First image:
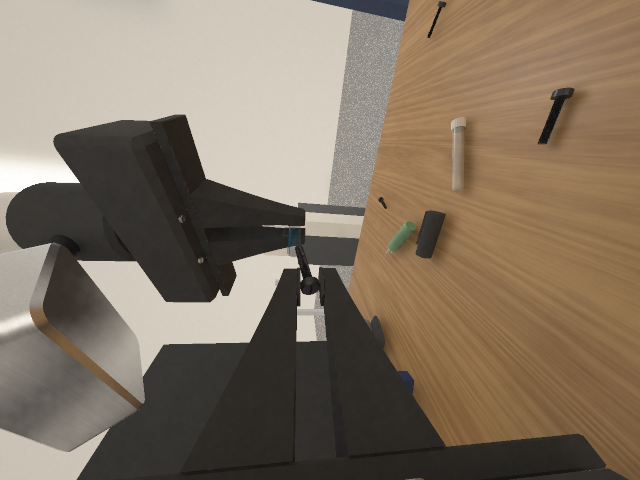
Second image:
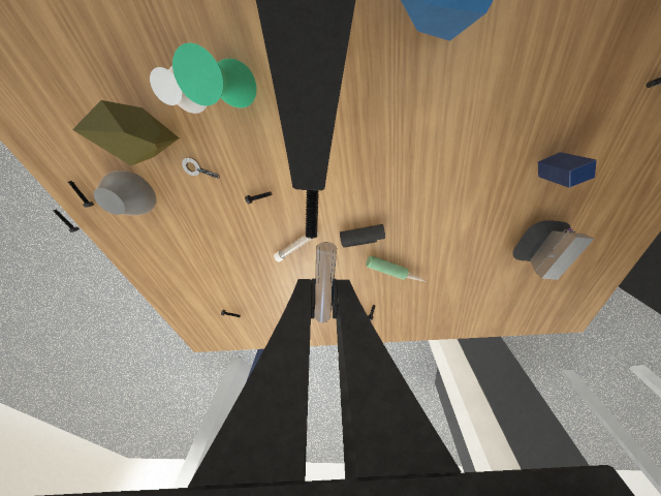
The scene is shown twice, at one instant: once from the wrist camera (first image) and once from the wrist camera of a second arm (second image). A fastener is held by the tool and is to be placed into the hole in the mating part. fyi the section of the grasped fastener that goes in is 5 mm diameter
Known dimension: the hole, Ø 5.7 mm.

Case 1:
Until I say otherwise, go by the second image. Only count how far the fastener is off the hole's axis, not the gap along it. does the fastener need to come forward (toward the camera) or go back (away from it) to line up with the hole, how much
forward, 3.1 mm
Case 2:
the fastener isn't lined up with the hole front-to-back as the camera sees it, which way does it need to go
forward, toward the camera
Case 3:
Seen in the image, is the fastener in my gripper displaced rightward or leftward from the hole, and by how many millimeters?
Leftward, 6.2 mm
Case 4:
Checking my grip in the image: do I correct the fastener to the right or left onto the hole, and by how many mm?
Right, 6.2 mm
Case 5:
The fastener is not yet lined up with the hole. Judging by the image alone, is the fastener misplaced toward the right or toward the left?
Toward the left
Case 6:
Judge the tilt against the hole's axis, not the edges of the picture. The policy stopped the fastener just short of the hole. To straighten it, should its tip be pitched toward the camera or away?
Its tip should be pitched away from the camera.
